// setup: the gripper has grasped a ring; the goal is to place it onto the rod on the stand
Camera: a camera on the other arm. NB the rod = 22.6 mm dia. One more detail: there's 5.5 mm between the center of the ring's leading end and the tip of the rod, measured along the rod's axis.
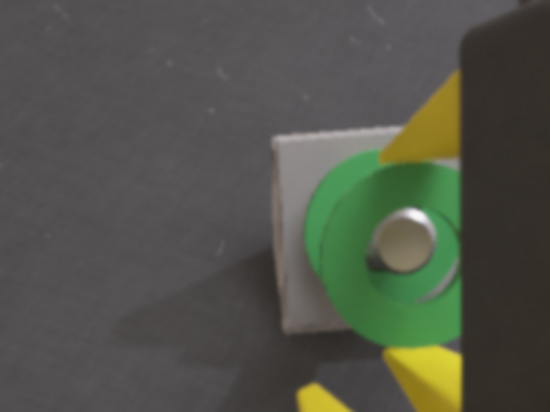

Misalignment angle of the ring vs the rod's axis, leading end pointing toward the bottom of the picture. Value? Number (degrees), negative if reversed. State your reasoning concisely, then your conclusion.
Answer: Leading end at (410, 255)
10 mm back along its center line: (416, 258)
If it were straight, that would be at (416, 260)
The difference has a component of 1.6 px toward the top of the picture
At about 3.05 px/mm, that's 1.6 / 3.05 = 0.5 mm
Its rear end leans asin(0.5 / 10) = 3° that way, so its leading end points toward the bottom of the picture
Answer: 3

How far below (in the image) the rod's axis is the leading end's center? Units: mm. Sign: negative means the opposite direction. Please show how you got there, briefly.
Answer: Leading end at (410, 255), rod at (405, 243)
Gap along the axis ≈ 5.5 mm
Pushed straight on, it lands at (406, 253)
Its miss has a component of 9.4 px toward the bottom of the picture
Scale that way ≈ 2.91 px/mm
Offset = 9.4 / 2.91 = 3.2 mm
Answer: 3.2

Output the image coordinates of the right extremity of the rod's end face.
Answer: (432, 243)

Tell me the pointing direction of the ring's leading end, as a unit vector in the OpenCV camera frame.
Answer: [0.00, -0.22, 0.98]

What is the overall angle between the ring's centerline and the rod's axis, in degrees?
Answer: 3°
